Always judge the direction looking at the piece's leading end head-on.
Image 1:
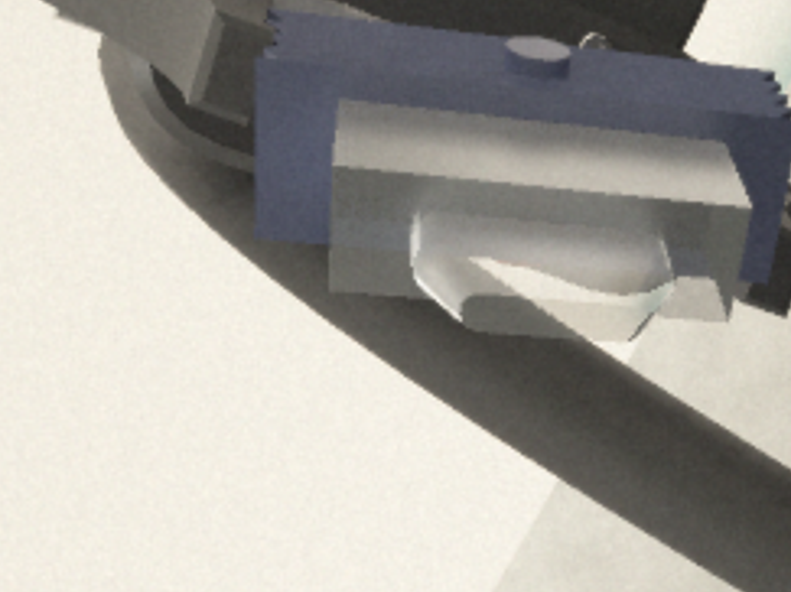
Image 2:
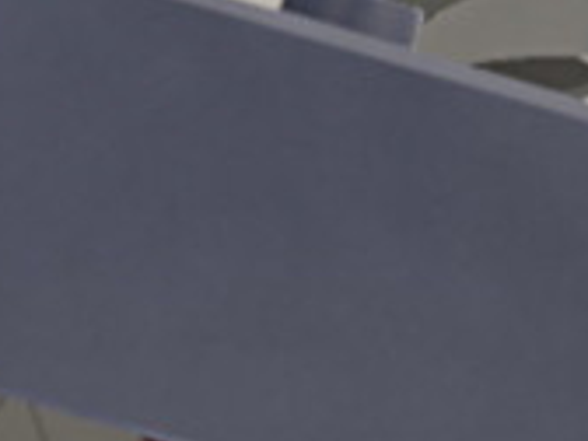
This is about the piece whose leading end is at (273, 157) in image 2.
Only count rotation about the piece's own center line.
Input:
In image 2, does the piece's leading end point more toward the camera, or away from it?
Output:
Away
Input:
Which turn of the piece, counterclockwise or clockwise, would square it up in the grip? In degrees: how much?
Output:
15° clockwise
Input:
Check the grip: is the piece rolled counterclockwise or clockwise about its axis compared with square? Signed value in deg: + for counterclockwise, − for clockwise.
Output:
+15
